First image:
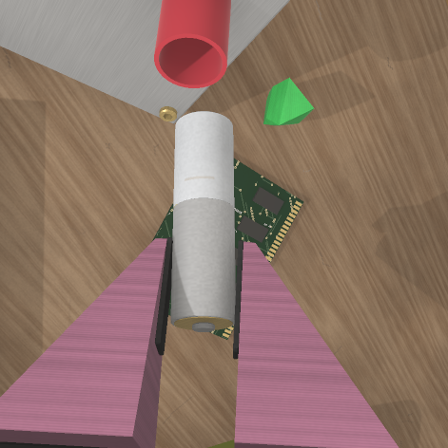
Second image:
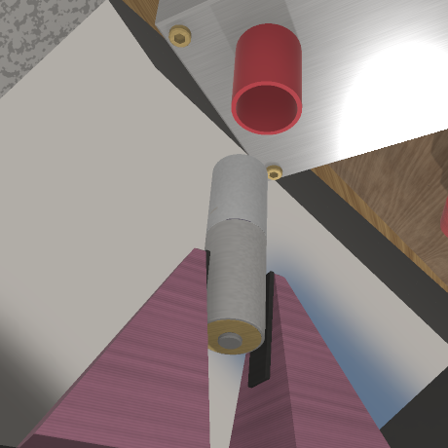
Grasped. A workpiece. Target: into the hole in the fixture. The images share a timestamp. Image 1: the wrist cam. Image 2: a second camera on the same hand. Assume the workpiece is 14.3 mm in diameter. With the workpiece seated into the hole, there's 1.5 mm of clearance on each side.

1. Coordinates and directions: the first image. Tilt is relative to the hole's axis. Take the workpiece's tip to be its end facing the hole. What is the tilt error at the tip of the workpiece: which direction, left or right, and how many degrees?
Left, 4°
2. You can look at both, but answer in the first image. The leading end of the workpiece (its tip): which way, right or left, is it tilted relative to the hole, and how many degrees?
Left, 4°
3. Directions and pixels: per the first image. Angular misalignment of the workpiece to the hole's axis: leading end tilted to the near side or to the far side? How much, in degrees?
near side, 7°
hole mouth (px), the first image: (190, 62)
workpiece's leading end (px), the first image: (204, 126)
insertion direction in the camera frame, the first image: [0.05, -0.89, 0.45]
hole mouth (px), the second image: (266, 109)
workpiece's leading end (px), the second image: (240, 174)
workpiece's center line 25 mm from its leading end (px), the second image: (235, 247)
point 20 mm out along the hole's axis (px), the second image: (264, 163)
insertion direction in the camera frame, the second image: [0.04, -0.86, 0.51]
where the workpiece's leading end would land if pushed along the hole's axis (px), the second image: (244, 108)
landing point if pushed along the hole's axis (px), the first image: (210, 54)
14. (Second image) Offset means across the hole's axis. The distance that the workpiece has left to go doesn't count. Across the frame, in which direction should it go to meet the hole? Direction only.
right
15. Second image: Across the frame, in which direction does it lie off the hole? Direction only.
left
